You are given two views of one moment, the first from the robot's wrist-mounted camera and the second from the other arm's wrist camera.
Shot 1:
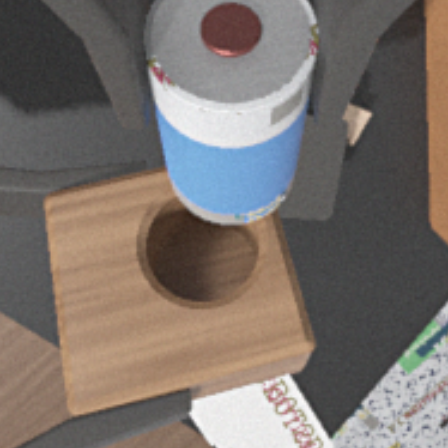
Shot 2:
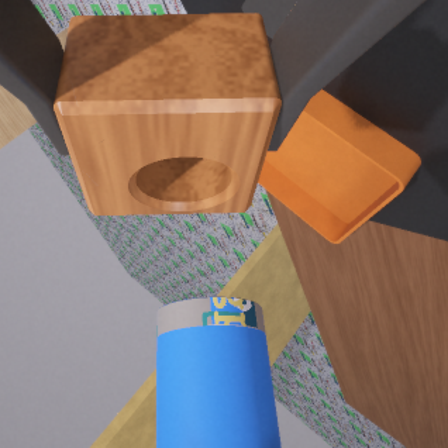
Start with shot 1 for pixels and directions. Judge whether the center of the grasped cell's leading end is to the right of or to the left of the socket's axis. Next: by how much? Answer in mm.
right, 7.4 mm
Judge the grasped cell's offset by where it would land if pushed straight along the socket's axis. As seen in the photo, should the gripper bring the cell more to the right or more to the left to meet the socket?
It should bring it more to the left.
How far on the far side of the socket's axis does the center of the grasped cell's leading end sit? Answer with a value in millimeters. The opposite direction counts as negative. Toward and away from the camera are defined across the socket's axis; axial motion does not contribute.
6.6
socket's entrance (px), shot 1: (202, 240)
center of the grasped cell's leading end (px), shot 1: (232, 162)
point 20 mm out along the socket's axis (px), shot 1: (199, 212)
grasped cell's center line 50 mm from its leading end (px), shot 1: (231, 31)
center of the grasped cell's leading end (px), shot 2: (209, 310)
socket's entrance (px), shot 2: (184, 186)
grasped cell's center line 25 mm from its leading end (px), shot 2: (217, 436)
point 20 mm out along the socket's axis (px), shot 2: (187, 259)
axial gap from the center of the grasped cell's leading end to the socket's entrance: 29.9 mm
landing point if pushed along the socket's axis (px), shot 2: (201, 200)
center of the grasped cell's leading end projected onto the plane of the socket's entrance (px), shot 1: (232, 210)
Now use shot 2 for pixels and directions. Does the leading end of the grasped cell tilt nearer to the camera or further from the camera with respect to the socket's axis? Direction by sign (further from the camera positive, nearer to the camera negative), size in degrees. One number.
0
